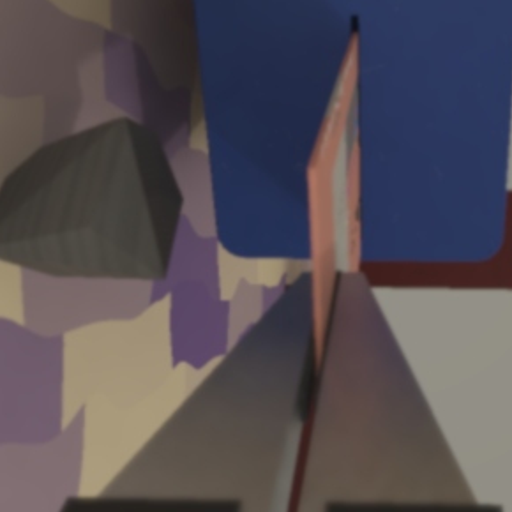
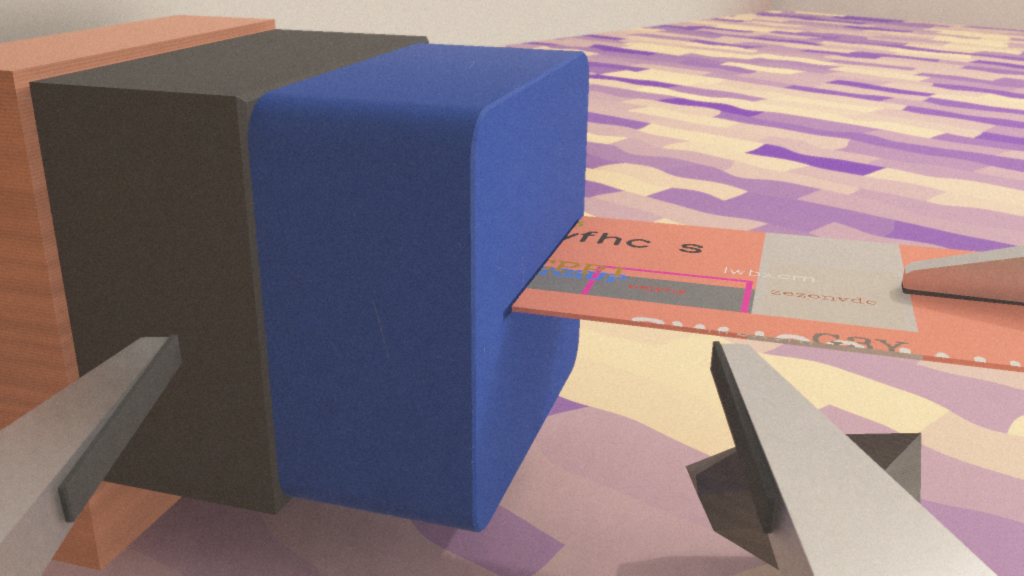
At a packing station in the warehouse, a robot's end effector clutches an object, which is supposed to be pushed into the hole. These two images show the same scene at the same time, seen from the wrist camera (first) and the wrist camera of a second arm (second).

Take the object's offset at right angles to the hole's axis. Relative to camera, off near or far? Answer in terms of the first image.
Far
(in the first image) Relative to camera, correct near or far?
Near
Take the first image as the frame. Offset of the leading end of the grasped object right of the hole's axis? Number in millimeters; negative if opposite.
0.8
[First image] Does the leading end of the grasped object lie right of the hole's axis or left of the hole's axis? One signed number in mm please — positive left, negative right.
-0.8
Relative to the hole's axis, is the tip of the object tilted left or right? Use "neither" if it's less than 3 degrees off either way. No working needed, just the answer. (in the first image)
neither
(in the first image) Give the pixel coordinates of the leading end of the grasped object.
(357, 148)
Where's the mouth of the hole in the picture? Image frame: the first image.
(356, 134)
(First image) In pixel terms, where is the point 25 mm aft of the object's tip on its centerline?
(349, 187)
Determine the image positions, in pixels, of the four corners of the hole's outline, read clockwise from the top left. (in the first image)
(350, 17), (358, 17), (361, 238), (354, 238)
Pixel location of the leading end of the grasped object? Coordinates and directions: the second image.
(551, 257)
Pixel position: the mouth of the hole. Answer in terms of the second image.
(545, 263)
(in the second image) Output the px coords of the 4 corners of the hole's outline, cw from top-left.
(578, 218), (577, 226), (503, 321), (503, 311)
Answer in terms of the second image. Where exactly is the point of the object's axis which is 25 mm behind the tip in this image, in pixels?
(681, 270)
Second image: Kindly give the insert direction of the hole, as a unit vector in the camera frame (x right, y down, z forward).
[-0.96, -0.11, 0.26]
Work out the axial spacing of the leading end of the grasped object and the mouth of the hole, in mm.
0.2
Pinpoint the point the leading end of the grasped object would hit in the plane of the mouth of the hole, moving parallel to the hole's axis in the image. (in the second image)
(550, 257)
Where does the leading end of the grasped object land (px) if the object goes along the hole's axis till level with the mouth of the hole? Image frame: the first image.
(357, 148)
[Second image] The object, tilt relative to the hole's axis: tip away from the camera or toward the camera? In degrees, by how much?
0 degrees
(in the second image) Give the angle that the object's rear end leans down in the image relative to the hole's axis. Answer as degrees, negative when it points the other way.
0
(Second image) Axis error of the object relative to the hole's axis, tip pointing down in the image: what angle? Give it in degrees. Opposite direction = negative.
0
